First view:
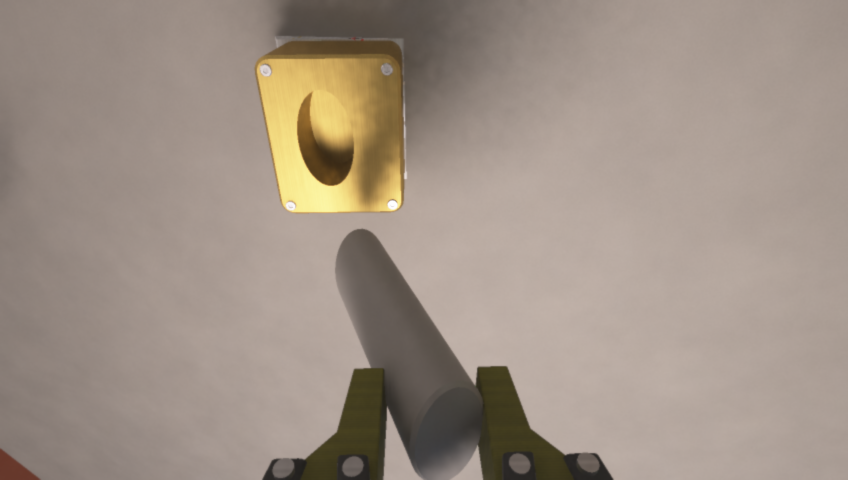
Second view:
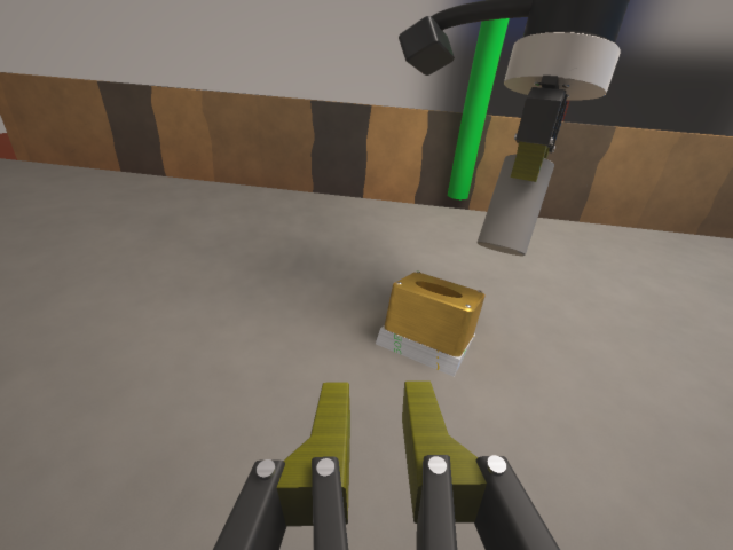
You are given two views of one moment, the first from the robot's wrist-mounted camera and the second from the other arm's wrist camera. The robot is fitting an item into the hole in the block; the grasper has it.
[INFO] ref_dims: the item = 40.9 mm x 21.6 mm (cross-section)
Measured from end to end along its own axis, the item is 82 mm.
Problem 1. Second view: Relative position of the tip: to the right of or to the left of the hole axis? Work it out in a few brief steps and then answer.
Tip at (500, 249), hole at (438, 289)
Gap along the axis ≈ 45.4 mm
Pushed straight in, it lands at (485, 298)
Its miss has a component of 48.2 px right
Scale that way ≈ 1.16 px/mm
Offset = 48.2 / 1.16 = 41.6 mm
So: right
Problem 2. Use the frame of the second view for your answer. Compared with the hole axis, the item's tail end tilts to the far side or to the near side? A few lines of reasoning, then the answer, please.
If it were straight, the item would be seen about 80° from end-on
It's seen about 102° from end-on
Its tail end leans 102 - 80 = 22° to the far side, so its tip points to the near side
So: far side
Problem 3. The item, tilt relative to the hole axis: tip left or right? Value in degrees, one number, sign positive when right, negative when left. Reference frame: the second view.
-3
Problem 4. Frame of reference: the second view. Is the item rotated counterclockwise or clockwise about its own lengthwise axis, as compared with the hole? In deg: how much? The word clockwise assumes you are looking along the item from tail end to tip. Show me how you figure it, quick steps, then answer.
Across its tip, its midline runs from (478, 244) to (523, 255)
Matched to the hole, that would run from (478, 244) to (523, 255)
So it's rolled about 0°
So: 0°
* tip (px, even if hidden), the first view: (361, 271)
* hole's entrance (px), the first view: (325, 140)
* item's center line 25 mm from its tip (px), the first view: (380, 307)
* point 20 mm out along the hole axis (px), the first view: (317, 157)
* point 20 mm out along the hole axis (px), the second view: (443, 268)
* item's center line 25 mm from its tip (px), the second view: (509, 222)
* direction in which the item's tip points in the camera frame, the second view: [-0.32, 0.95, -0.04]
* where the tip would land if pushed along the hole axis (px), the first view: (370, 217)
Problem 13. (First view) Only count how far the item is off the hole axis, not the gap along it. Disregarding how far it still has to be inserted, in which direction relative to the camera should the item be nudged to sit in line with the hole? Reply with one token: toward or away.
toward
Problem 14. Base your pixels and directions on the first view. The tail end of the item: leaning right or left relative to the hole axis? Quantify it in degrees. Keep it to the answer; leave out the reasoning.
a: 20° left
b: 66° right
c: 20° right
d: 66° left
c
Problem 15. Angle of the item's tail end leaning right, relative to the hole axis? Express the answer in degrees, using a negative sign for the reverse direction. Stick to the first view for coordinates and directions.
+20
